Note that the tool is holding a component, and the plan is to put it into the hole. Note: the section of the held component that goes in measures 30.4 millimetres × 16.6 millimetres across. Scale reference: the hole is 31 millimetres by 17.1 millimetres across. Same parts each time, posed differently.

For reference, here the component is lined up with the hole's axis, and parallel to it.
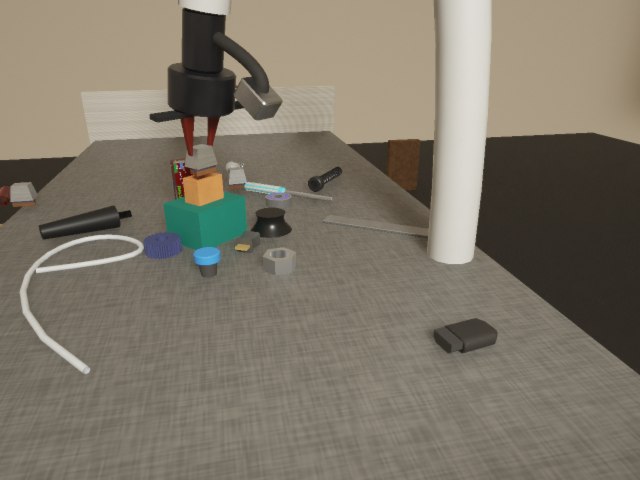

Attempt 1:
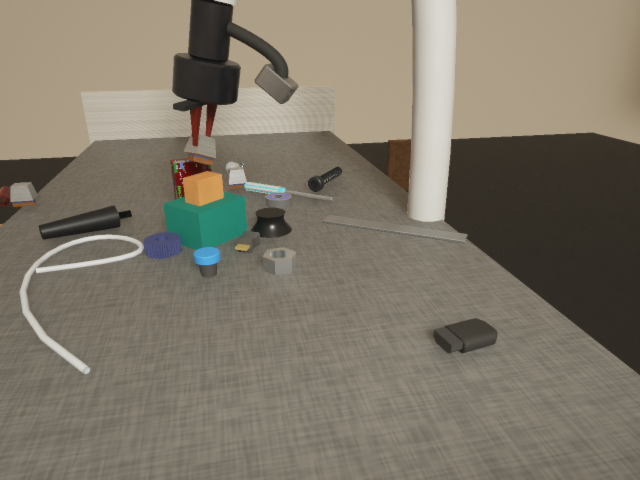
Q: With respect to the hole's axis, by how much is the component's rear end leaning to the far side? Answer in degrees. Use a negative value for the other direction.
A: +16
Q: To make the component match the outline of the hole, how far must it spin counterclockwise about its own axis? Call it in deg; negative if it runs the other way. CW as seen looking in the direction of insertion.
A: +2
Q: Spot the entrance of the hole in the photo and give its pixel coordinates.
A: [202, 176]

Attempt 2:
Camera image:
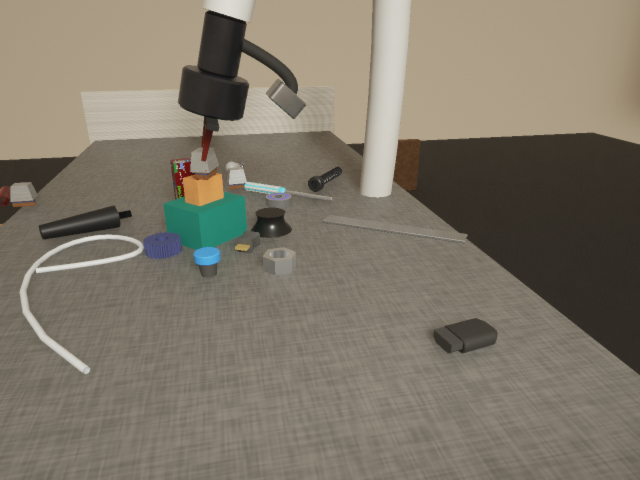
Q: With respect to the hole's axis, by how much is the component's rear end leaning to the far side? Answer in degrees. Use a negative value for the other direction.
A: -2
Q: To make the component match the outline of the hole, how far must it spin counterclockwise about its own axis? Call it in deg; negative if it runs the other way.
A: -24
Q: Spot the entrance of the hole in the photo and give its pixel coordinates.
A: [202, 176]

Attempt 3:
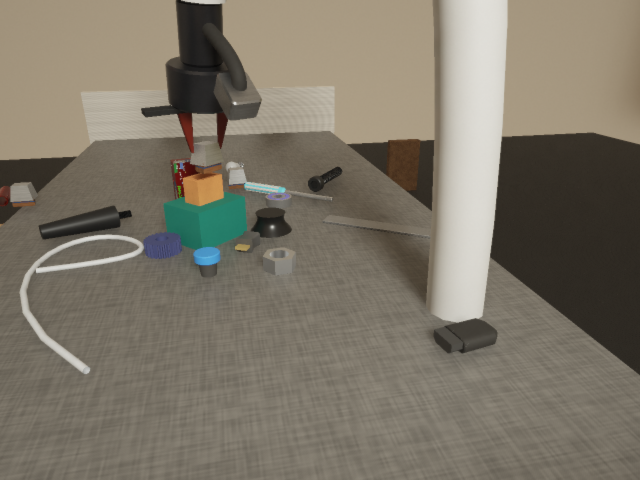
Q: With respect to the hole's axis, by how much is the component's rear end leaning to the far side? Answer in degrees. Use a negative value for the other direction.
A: +1
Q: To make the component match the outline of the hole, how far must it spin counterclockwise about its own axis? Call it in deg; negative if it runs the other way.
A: -6
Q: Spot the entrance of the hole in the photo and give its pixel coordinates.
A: [202, 176]

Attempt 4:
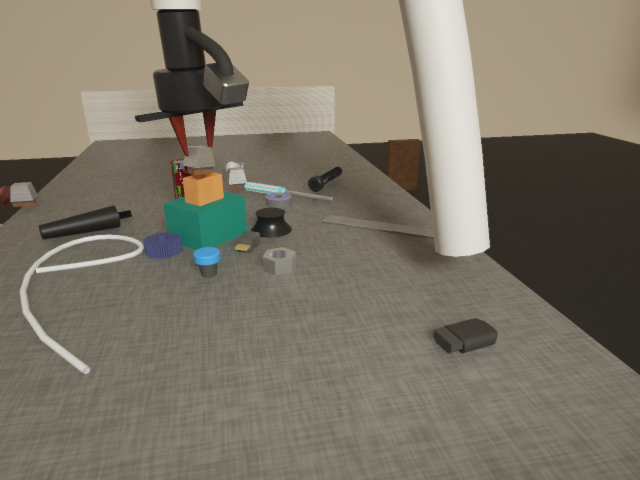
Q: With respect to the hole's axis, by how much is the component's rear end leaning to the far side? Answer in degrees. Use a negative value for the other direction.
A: +6
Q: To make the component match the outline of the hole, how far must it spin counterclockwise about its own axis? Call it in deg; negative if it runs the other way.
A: -1
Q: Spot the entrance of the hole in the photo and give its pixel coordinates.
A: [202, 176]

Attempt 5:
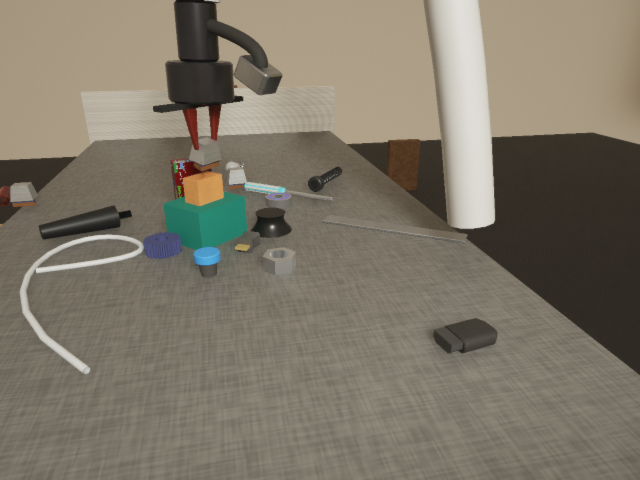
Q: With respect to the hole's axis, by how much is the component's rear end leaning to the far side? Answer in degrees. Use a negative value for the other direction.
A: -8
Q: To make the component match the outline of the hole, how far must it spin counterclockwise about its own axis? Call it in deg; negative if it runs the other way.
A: -4
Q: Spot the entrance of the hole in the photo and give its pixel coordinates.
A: [202, 176]

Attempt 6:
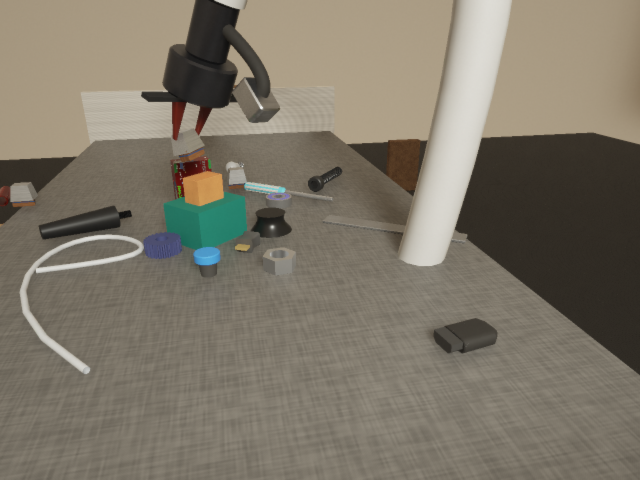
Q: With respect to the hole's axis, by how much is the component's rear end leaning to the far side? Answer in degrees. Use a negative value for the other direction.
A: +5
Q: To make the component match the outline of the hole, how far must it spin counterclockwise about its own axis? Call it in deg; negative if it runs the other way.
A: -13
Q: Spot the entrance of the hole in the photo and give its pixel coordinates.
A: [202, 176]

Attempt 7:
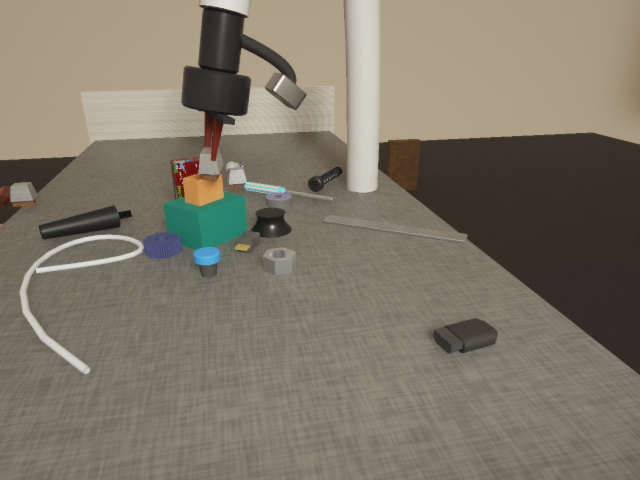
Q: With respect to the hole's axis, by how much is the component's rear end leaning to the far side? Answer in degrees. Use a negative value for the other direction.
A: -7
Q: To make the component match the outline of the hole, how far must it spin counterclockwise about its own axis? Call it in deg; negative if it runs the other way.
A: -35
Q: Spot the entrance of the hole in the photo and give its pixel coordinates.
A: [202, 176]
